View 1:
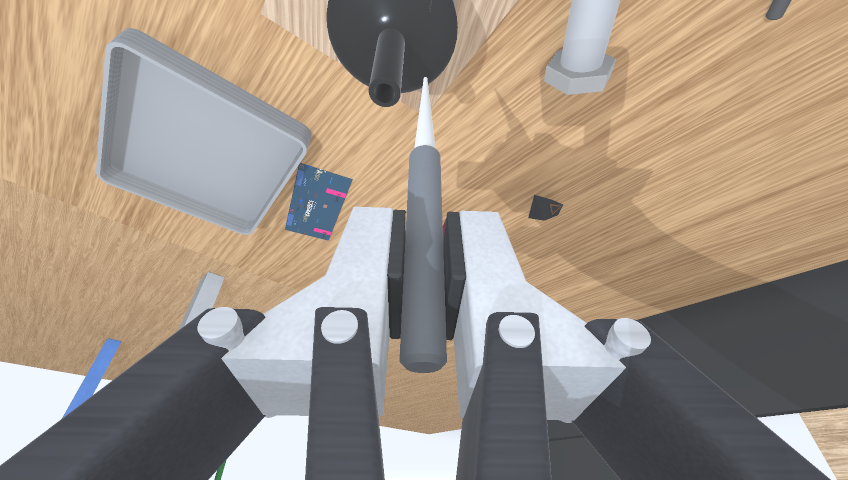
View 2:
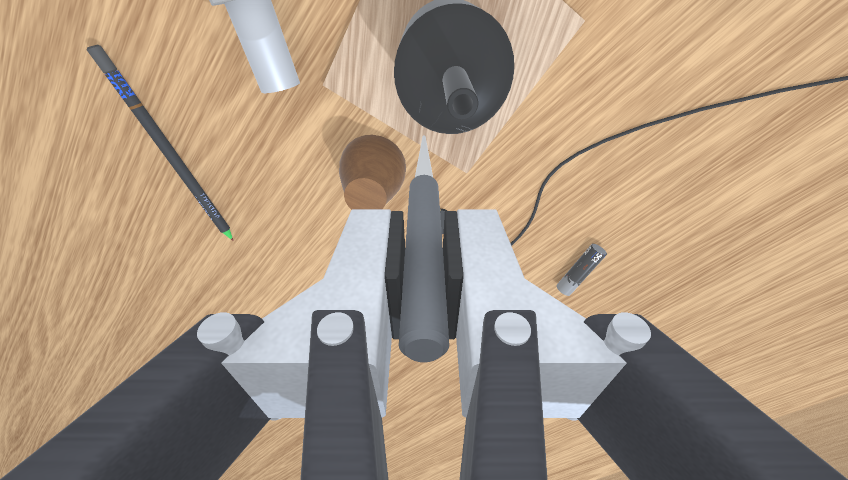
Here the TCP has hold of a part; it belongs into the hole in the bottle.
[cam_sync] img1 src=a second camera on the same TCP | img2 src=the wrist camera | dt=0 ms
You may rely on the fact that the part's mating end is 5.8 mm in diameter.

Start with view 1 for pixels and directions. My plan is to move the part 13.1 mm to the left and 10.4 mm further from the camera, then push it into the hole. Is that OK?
Yes. It's already straight, so go ahead.
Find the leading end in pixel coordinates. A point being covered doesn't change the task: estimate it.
(425, 78)
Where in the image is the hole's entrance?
(384, 93)
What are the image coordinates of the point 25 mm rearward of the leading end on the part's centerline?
(425, 126)
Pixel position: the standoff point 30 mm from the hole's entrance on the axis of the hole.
(377, 148)
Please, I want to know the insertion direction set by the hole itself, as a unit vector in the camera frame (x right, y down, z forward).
[0.01, -0.80, 0.60]
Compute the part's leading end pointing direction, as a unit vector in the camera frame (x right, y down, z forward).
[0.01, -0.80, 0.60]
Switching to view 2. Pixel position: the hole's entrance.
(462, 104)
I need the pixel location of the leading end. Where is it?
(423, 137)
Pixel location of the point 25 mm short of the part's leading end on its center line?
(423, 167)
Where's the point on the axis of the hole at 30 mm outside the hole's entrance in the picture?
(472, 134)
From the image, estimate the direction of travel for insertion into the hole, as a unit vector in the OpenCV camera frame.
[0.00, -0.60, 0.80]
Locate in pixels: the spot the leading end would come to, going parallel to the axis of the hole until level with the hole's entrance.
(423, 130)
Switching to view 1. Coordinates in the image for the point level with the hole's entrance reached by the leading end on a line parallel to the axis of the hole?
(425, 68)
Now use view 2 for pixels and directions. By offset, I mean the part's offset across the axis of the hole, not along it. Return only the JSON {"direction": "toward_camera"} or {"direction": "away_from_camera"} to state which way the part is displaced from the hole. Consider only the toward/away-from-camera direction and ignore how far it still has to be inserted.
{"direction": "away_from_camera"}
